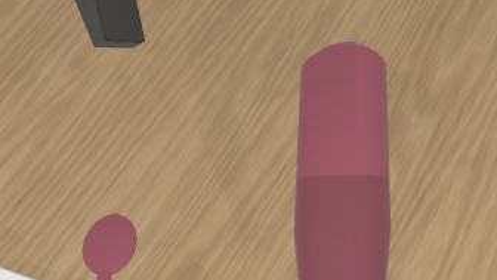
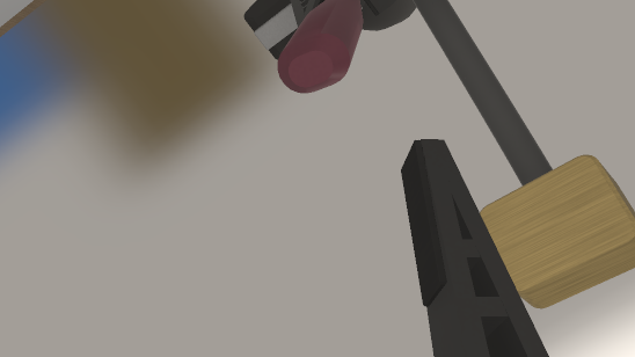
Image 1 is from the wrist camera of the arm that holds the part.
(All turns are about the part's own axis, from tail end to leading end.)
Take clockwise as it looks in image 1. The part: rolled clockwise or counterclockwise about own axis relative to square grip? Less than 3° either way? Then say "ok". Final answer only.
counterclockwise

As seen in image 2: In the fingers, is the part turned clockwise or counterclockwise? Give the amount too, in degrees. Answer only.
14° clockwise

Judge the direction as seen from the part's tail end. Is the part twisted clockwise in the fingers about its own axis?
no

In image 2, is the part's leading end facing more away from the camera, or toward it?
toward
